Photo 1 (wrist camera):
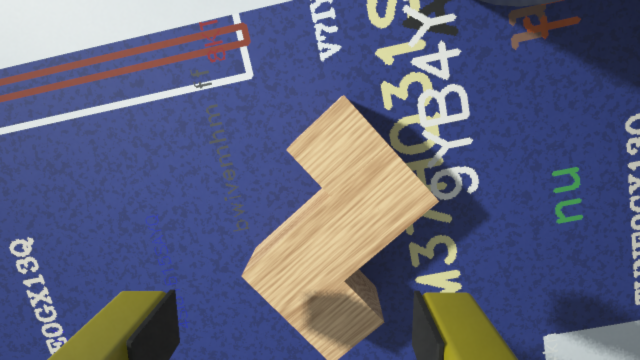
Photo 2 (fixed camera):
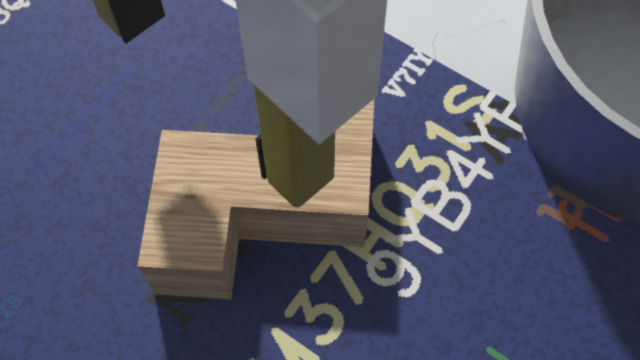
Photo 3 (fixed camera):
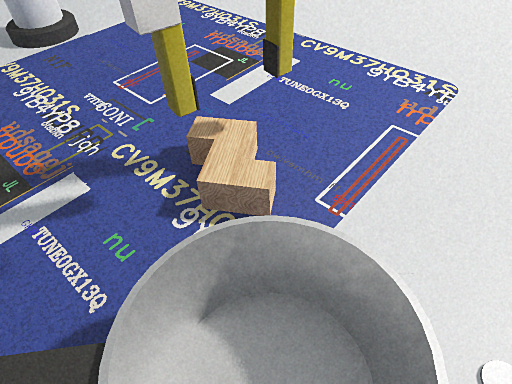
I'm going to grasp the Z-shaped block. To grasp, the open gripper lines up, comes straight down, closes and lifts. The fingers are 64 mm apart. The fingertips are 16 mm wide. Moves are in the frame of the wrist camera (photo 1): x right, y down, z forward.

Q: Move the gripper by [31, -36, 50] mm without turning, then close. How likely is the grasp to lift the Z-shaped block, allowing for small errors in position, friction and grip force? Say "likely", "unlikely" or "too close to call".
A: too close to call
